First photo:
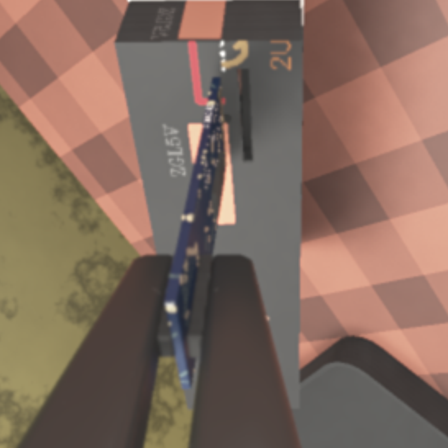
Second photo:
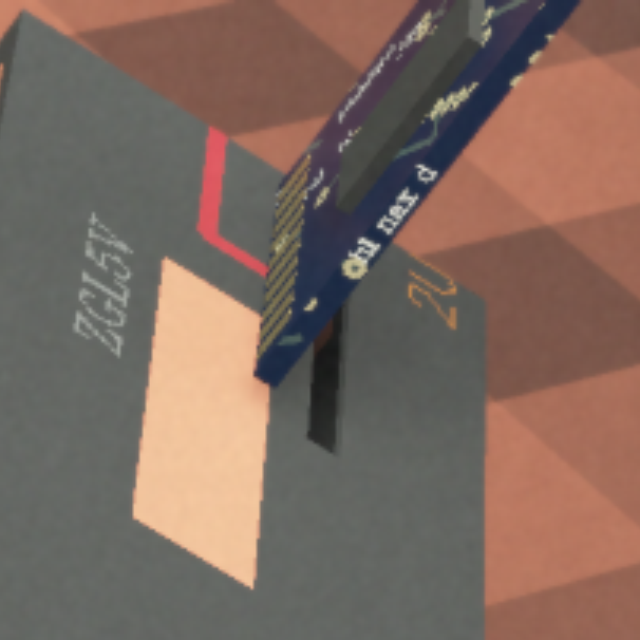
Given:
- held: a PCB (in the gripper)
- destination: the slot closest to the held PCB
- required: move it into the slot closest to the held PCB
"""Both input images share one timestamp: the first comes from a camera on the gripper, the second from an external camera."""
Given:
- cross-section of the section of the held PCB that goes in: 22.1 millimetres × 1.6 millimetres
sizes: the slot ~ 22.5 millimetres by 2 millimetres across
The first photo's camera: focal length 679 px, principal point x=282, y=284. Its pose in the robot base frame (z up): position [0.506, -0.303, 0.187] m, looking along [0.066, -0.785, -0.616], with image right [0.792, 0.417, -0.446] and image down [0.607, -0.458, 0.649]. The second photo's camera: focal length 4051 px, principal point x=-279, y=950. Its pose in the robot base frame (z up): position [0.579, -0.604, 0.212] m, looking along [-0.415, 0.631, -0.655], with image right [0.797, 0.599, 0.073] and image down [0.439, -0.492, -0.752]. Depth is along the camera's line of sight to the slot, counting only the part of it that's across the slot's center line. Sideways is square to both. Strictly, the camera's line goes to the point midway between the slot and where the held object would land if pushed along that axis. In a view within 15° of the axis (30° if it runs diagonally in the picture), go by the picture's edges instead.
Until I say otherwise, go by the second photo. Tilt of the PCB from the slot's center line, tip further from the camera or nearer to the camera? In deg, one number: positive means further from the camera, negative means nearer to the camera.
2
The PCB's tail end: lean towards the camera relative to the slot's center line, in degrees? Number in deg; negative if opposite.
2
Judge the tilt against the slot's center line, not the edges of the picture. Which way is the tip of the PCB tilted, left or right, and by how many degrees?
Right, 2 degrees
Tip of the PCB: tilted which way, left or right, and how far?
2° to the right
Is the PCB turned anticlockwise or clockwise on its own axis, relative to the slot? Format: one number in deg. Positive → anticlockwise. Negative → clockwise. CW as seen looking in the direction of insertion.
-1
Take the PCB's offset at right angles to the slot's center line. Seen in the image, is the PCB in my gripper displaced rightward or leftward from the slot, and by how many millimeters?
Leftward, 5 mm
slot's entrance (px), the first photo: x=245, y=118
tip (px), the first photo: x=220, y=123
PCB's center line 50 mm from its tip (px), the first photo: x=187, y=300
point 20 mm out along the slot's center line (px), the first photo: x=241, y=175
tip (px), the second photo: x=275, y=285
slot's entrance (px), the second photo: x=329, y=347
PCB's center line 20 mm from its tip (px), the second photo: x=463, y=42
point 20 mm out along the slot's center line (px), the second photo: x=531, y=112
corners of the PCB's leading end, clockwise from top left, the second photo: x=276, y=187, x=297, y=199, x=274, y=390, x=251, y=377
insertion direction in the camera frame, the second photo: [-0.51, 0.61, 0.61]
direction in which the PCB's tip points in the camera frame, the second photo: [-0.46, 0.61, 0.65]
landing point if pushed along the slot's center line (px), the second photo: x=259, y=304
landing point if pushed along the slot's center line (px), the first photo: x=220, y=118
